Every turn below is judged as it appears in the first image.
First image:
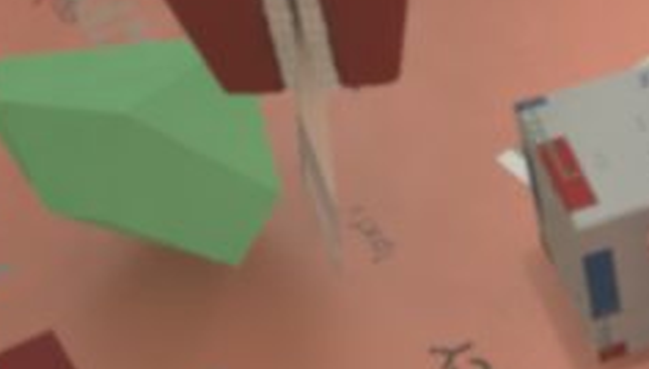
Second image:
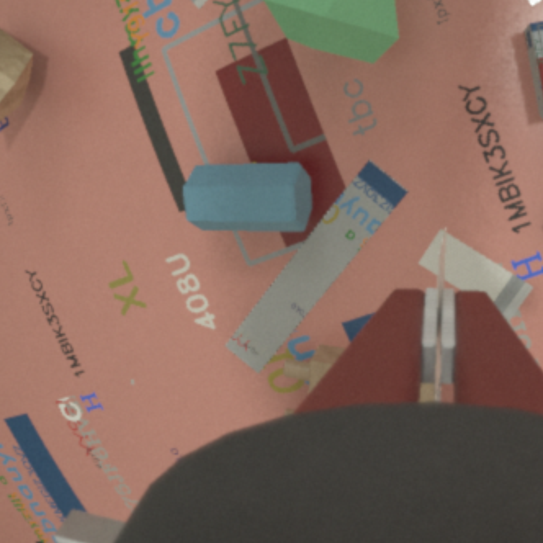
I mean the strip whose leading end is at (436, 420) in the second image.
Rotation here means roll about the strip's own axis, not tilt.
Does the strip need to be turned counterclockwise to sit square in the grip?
no

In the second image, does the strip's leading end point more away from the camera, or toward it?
away
